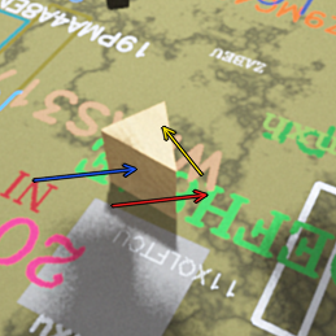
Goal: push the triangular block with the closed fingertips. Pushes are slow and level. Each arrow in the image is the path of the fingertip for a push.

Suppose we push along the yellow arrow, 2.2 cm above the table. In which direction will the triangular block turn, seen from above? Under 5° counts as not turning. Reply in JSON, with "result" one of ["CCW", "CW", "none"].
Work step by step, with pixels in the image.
The push goes from [201, 174] to [163, 127].
In the image, it goes mostly up.
The center of mass is at [148, 160]. Projected to the push's height, it's at [148, 153].
The push's line passes right of the center of mass.
Pushing up, right of the center of mass, turns it counterclockwise.
Answer: {"result": "CCW"}
